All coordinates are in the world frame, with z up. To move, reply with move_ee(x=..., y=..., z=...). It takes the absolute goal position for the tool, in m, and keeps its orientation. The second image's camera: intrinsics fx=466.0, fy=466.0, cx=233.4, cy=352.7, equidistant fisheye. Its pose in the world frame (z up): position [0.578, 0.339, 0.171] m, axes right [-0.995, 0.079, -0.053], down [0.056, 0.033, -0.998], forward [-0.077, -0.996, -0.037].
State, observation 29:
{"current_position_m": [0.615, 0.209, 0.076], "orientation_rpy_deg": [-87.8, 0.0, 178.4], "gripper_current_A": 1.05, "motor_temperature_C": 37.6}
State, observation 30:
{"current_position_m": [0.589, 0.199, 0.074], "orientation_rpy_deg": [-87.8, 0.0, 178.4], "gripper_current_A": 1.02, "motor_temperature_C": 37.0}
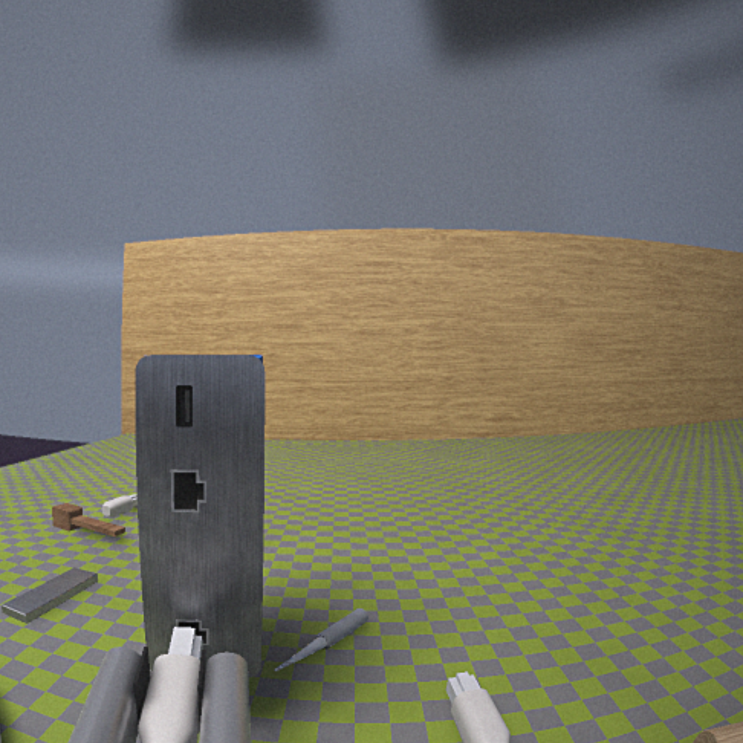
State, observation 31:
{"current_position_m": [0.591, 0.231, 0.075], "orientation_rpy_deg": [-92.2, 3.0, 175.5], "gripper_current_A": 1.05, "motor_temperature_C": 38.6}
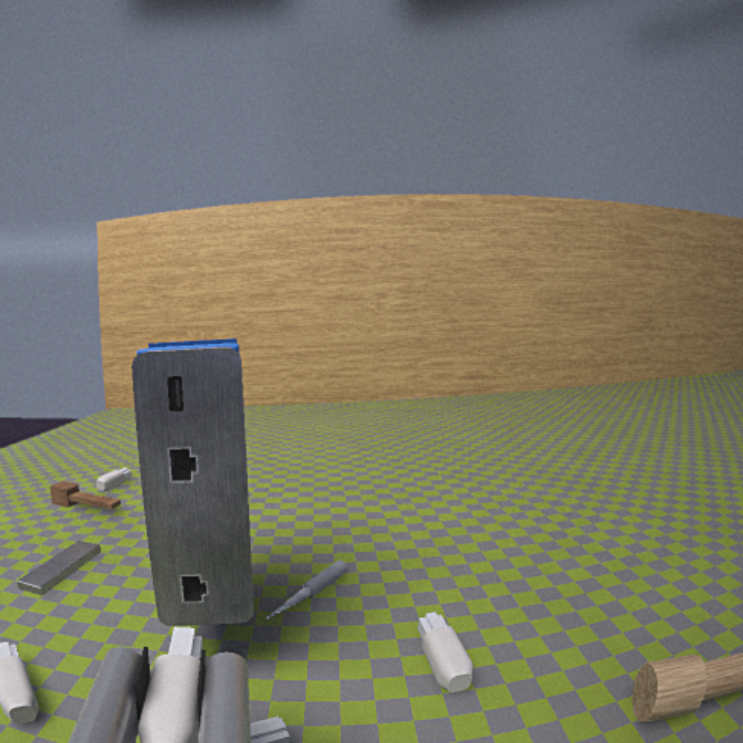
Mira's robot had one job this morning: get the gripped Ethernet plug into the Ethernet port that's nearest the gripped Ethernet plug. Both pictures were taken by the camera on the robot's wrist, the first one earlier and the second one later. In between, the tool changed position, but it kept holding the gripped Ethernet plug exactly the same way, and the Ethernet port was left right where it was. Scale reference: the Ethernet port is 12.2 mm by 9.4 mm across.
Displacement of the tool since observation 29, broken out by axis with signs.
[-0.024, 0.022, -0.001]

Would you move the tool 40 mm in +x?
move_ee(x=0.631, y=0.231, z=0.075)
